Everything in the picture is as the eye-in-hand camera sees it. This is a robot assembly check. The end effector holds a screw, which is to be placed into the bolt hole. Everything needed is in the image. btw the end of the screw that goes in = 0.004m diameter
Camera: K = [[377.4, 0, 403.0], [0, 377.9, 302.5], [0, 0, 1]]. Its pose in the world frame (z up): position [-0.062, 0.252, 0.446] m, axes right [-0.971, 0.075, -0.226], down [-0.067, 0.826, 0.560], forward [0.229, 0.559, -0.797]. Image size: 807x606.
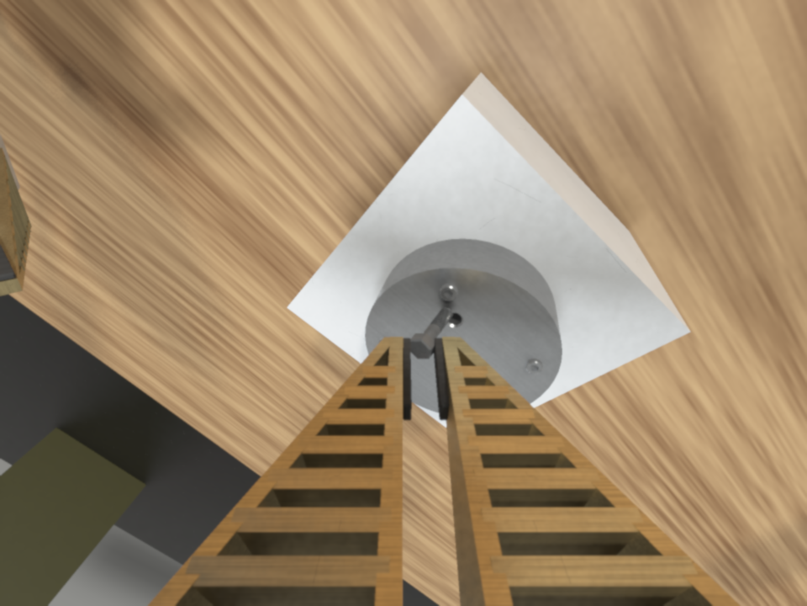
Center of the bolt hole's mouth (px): [454, 320]
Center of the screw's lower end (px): [446, 312]
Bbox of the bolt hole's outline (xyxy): [447, 313, 461, 325]
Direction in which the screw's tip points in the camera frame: [0.46, -0.48, 0.75]
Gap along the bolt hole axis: 1.7 mm
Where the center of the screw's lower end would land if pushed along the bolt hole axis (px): [447, 309]
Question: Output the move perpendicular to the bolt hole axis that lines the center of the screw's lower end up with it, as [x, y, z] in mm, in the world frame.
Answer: [-2.1, 3.7, 0.0]
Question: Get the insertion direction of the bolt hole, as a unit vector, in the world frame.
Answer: [0.00, 0.00, -1.00]
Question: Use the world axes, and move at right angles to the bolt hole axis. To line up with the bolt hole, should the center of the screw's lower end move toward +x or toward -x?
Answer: -x
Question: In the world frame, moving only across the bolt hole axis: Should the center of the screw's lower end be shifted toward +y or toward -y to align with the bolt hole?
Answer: +y
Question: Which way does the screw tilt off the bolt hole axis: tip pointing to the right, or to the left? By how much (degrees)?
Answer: Right, 14°
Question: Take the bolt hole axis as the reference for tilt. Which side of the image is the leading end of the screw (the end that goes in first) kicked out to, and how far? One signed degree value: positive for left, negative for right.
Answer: -14°
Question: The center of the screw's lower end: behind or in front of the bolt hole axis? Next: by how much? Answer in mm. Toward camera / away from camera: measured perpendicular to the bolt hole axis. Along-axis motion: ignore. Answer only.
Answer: In front, 3.3 mm
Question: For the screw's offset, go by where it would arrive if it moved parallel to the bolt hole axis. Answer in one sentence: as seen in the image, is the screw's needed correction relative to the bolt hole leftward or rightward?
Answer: Its needed correction is rightward.
